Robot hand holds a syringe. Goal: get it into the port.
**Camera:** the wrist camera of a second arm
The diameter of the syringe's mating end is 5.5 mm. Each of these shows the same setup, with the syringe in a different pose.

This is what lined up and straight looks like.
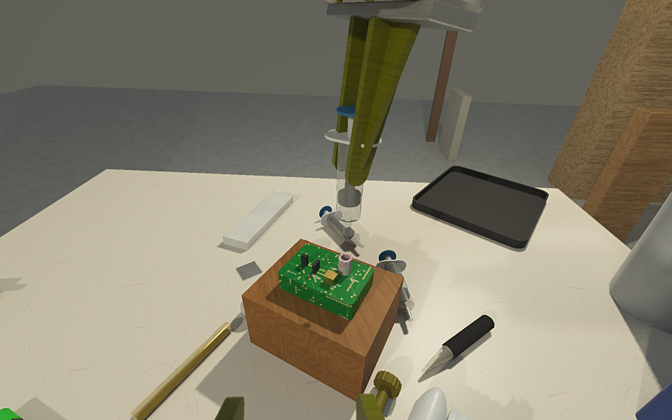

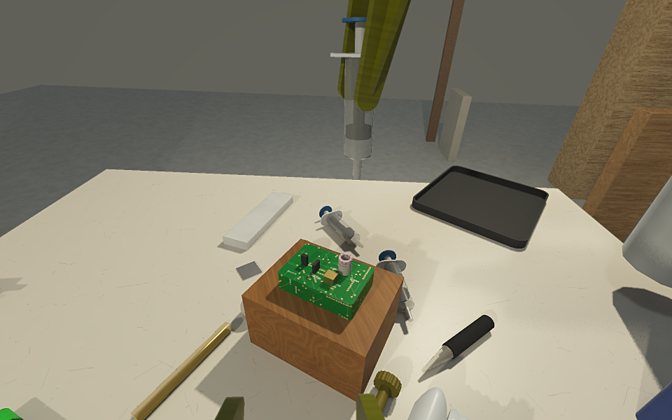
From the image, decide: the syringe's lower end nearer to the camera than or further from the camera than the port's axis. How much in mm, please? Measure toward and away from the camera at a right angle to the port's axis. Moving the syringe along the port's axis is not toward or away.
further, 1.5 mm
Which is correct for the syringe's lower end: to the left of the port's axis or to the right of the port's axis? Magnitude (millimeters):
right, 3.9 mm
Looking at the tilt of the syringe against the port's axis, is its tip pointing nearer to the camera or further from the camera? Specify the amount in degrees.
nearer, 4°
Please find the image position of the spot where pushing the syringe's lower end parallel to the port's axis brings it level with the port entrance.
[351, 256]

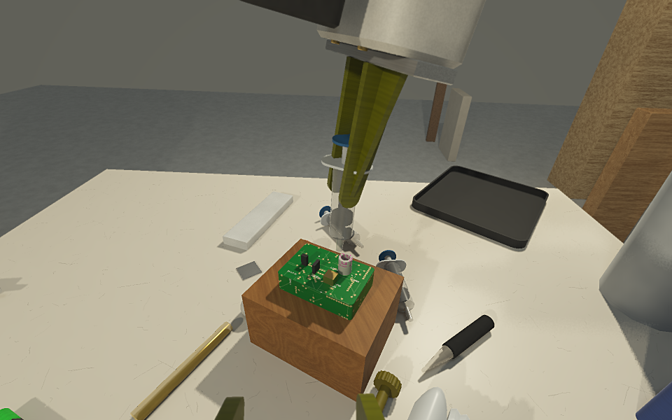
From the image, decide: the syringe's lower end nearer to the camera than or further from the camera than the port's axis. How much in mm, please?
further, 5.0 mm
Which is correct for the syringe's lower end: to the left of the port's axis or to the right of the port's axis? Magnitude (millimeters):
left, 4.8 mm
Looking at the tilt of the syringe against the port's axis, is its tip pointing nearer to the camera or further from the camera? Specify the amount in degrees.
nearer, 1°
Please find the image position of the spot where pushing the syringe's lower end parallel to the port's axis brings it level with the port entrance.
[339, 252]
